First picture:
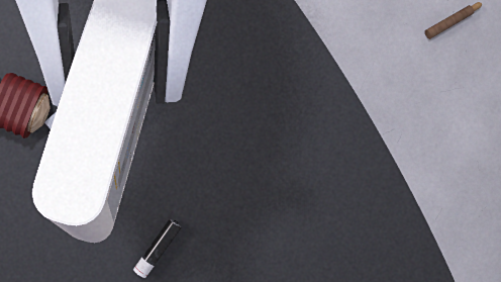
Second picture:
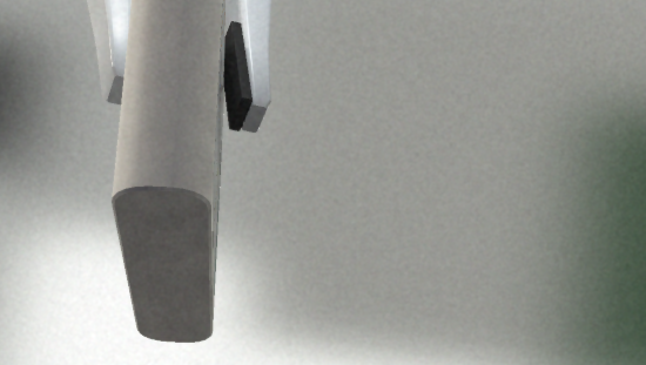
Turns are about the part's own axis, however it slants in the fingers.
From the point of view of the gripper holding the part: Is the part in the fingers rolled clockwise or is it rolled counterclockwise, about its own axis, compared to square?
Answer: clockwise
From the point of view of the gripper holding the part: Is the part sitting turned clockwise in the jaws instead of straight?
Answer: yes
